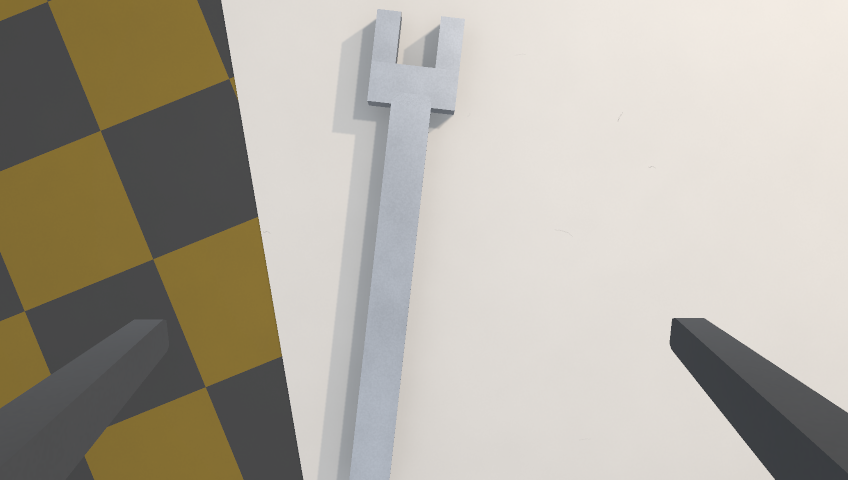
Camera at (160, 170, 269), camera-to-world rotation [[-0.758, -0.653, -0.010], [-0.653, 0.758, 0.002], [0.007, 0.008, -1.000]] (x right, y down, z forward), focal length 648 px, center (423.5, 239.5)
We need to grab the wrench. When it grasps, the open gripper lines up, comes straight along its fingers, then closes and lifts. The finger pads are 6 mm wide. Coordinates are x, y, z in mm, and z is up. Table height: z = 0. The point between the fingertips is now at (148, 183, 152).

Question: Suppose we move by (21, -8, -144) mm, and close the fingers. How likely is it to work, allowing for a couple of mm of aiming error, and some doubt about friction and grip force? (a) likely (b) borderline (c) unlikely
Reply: b

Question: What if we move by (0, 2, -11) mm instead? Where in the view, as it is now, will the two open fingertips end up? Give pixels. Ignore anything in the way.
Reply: (181, 333) and (642, 331)

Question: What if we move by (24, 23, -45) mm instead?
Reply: (103, 311) and (468, 310)

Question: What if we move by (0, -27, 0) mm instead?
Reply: (264, 220) and (767, 219)

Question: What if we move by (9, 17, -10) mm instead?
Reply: (97, 361) and (560, 360)

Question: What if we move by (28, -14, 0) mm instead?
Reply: (98, 171) and (603, 170)
